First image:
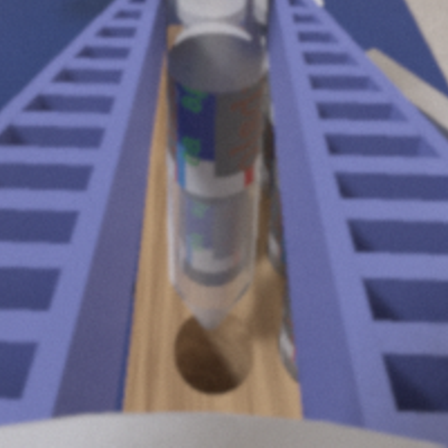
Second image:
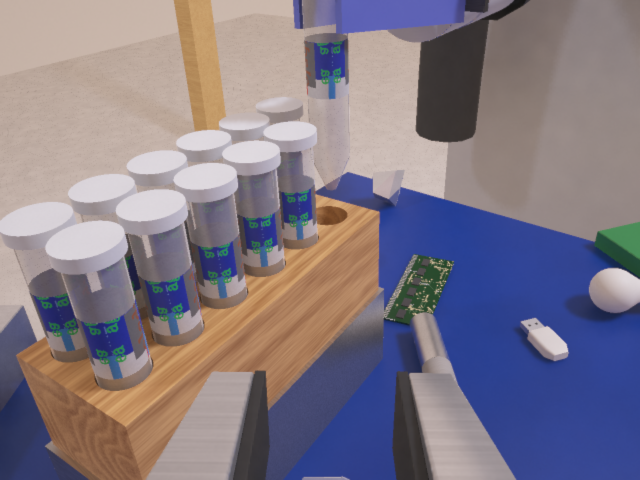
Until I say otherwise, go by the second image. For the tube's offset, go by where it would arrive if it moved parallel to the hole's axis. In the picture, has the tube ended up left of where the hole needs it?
No
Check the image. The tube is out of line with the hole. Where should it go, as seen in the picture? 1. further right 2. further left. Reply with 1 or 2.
2
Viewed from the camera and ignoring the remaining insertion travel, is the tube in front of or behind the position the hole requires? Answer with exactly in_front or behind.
behind
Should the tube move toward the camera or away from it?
toward
